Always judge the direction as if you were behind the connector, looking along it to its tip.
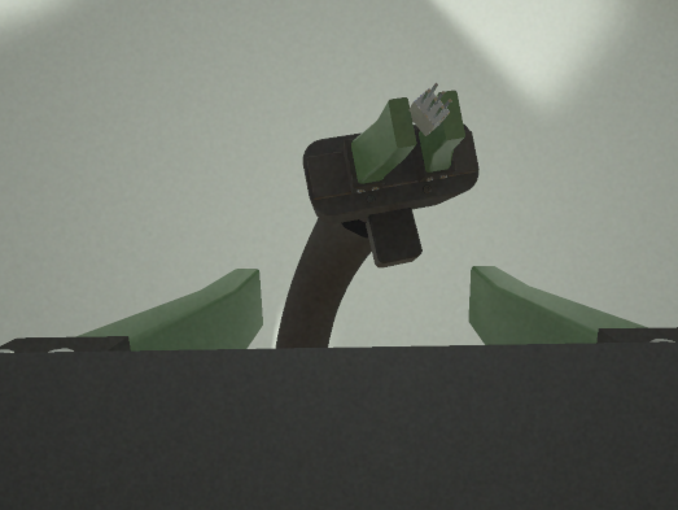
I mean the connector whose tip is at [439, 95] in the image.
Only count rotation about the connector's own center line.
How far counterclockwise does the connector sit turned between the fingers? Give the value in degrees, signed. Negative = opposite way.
-31.1
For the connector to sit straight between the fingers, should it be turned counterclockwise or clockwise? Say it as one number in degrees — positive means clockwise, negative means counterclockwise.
-31.1
